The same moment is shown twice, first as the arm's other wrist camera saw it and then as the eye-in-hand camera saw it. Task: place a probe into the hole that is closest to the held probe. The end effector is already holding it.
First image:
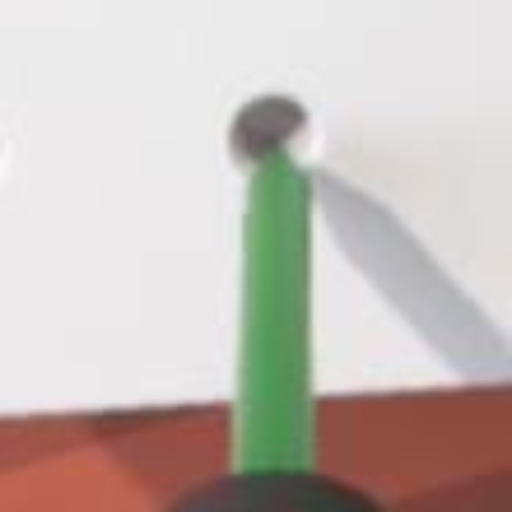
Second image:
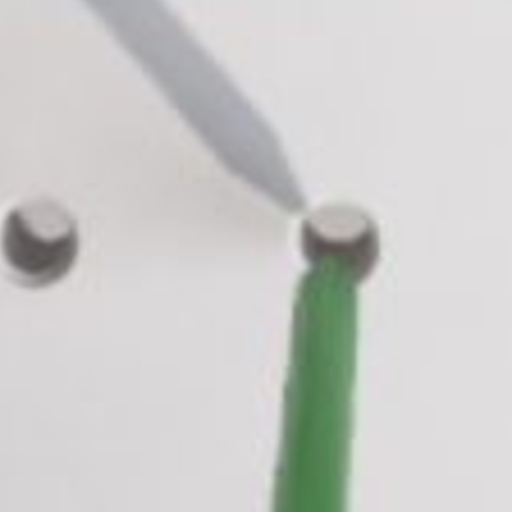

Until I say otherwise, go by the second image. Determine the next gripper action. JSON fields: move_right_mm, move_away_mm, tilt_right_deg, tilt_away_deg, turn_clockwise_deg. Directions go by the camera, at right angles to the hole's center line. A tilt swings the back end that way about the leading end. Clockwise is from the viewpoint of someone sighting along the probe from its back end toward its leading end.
{"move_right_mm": 0.1, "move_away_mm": 0.0, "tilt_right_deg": -2, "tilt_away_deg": 0, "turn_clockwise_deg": 0}
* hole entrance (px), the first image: (276, 138)
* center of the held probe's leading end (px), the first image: (278, 149)
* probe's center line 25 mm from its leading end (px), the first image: (272, 448)
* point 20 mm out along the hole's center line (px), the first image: (288, 357)
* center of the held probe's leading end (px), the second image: (330, 256)
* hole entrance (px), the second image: (333, 243)
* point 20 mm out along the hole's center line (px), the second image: (301, 452)
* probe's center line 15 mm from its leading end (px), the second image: (318, 408)
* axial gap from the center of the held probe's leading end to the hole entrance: 1.3 mm
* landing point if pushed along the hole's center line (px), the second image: (332, 244)
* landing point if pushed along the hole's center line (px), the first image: (278, 137)
